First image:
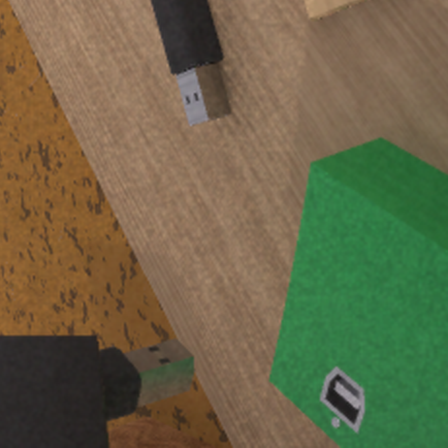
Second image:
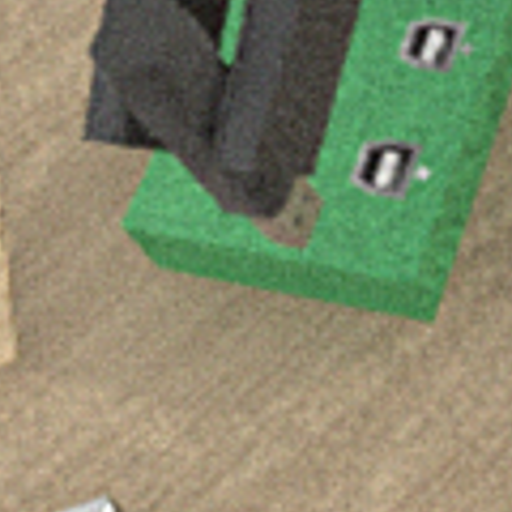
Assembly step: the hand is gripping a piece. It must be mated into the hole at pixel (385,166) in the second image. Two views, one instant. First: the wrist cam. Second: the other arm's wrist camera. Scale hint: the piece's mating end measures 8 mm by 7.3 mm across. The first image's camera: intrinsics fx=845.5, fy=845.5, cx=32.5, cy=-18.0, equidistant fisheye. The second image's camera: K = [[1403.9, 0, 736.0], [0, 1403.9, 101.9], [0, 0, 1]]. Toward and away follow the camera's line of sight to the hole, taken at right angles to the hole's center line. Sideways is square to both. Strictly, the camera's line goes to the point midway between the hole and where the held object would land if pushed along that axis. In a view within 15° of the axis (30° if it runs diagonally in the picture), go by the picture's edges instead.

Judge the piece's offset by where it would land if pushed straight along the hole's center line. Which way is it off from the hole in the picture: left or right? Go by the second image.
Left
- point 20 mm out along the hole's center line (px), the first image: (256, 442)
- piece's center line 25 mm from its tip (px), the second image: (225, 140)
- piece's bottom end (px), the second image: (293, 222)
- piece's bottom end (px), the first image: (182, 362)
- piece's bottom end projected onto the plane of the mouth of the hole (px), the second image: (328, 278)
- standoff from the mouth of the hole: 21.1 mm
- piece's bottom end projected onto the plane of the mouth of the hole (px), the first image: (273, 323)
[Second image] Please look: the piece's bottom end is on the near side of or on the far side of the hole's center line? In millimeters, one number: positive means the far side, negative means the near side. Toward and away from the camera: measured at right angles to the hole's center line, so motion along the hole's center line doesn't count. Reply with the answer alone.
-13.7
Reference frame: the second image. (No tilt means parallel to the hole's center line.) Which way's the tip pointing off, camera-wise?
Toward the camera.
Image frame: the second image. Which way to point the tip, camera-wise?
Away from the camera.
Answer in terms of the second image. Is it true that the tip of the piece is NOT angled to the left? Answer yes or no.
yes
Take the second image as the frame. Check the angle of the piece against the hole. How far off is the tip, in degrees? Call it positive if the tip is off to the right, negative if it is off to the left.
+4°
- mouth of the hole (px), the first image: (344, 397)
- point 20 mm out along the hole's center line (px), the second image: (357, 107)
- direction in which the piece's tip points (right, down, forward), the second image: [0.09, 0.51, 0.85]
